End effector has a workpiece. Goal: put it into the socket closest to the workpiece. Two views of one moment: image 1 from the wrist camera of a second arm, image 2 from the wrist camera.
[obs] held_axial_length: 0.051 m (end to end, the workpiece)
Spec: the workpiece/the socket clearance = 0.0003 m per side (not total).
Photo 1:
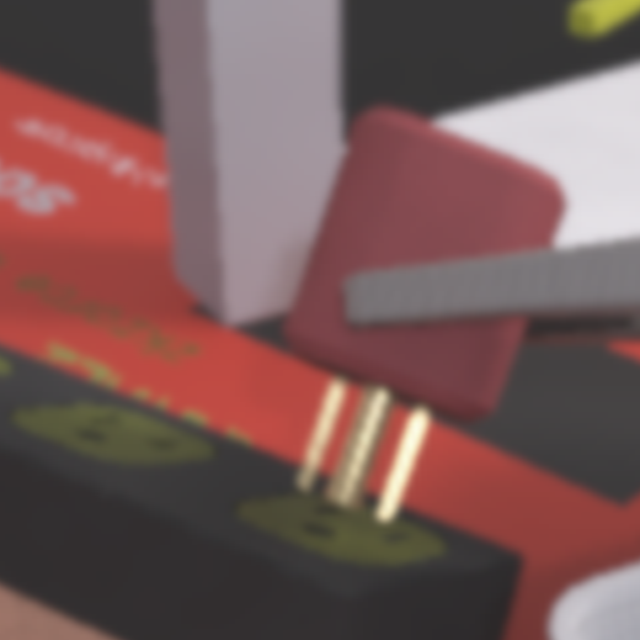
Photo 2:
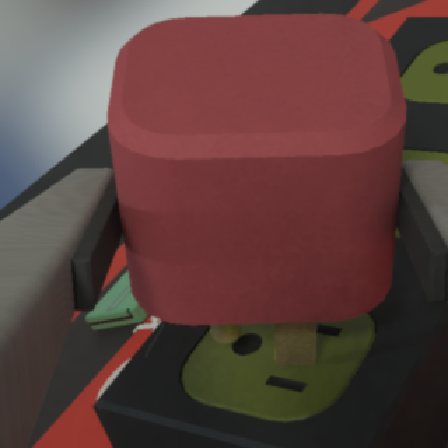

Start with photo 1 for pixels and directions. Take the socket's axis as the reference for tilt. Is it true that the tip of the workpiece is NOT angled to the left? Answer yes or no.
no
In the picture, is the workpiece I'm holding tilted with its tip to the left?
Yes
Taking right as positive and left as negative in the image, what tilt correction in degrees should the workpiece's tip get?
7°
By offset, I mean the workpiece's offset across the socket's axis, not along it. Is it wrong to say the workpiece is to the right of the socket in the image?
Yes
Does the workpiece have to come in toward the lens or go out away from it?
out
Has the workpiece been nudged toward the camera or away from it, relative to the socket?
Toward it
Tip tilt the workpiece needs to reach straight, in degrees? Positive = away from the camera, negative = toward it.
+13°
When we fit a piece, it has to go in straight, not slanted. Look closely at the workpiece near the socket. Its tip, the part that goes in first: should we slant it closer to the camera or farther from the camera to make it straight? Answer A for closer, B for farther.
B
